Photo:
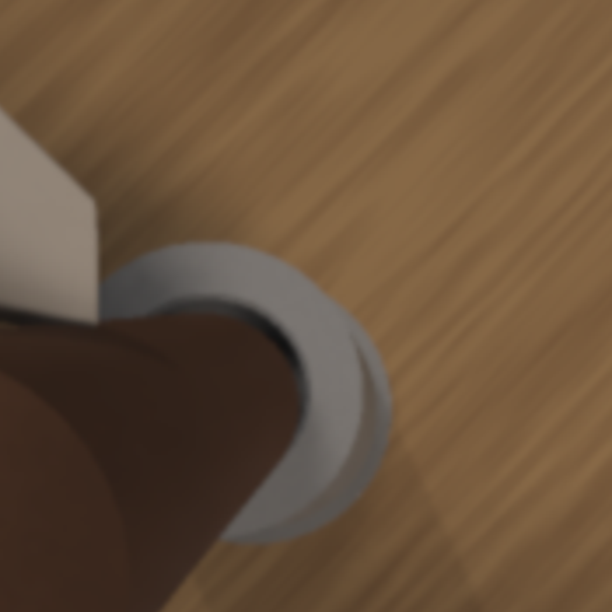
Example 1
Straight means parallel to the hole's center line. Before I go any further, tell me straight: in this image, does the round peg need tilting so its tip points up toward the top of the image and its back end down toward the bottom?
No

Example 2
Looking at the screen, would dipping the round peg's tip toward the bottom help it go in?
Yes

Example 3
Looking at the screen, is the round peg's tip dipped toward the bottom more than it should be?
No

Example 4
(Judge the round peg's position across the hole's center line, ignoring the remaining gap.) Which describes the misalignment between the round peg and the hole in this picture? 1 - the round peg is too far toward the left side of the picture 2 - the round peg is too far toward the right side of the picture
2

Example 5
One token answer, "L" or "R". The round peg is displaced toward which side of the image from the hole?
R

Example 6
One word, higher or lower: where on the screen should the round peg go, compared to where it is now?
higher
